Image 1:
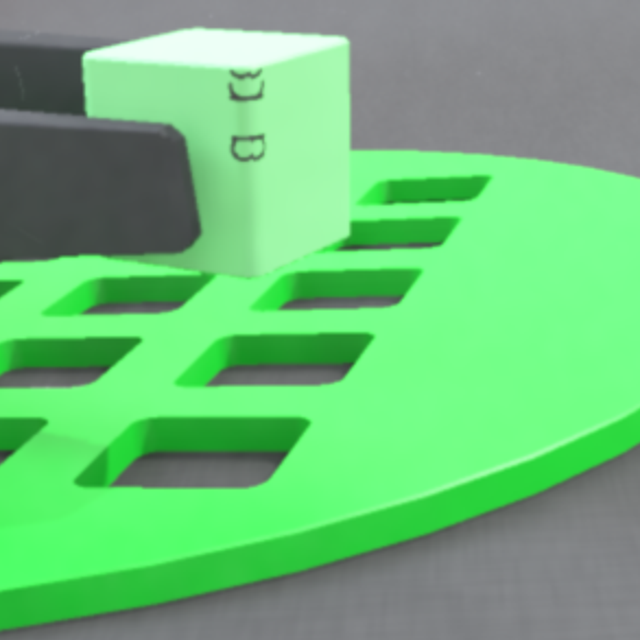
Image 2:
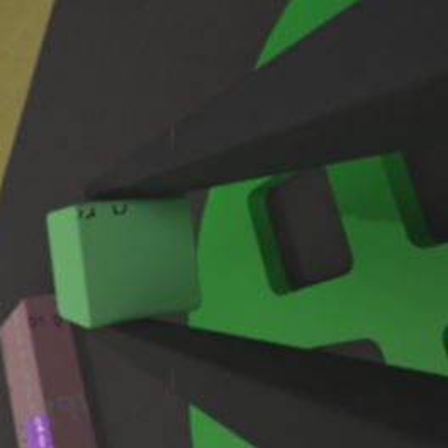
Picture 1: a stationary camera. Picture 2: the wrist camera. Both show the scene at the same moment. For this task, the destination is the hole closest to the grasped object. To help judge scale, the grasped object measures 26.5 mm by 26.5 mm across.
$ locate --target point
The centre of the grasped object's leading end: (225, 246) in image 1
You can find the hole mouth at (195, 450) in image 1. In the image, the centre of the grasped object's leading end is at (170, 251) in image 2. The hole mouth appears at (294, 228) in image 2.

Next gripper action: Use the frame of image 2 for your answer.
Tilt the grasped object's tail end 5° nearer to the camera, pivoting on its leading end. Turn it 15° anticlockwise, as seen from its tail end. Move the grasped object 2 mm toward the top of the picture and 8 mm nearer to the camera. Then push it straight in.
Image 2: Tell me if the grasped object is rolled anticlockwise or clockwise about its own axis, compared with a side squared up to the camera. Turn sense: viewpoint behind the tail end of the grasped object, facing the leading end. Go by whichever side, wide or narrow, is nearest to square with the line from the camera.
Clockwise
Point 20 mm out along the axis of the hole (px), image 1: (178, 318)
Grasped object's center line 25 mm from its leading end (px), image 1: (218, 59)
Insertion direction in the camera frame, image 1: [0.10, 0.91, 0.40]
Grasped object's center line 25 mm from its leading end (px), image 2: (72, 265)
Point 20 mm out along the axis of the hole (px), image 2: (224, 236)
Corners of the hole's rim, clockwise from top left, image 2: (244, 194), (319, 146), (357, 271), (272, 298)
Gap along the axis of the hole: 30 mm
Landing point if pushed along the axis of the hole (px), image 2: (273, 239)
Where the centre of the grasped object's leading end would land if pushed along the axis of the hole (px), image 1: (249, 450)
